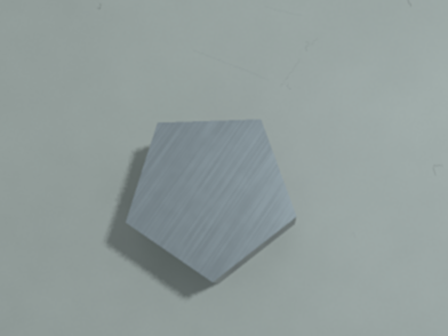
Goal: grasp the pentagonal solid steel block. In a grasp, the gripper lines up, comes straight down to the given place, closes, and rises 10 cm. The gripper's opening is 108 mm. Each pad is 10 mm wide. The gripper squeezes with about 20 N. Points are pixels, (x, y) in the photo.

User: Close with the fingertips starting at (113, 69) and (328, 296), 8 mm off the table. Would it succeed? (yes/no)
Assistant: yes
